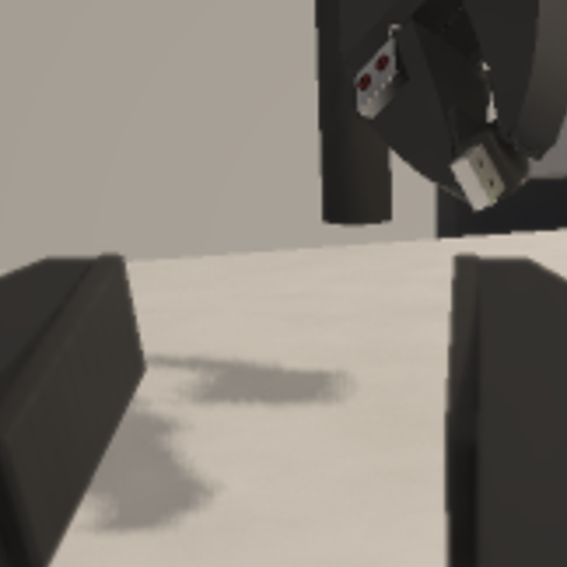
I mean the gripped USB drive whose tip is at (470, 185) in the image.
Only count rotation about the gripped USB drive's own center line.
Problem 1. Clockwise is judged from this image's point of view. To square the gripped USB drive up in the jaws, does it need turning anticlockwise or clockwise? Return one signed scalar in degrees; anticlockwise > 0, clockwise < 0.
16

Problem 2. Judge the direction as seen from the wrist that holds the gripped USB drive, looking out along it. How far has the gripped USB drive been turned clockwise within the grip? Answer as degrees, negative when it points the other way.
-16

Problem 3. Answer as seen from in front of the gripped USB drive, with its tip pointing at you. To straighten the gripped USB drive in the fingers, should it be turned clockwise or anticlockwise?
anticlockwise
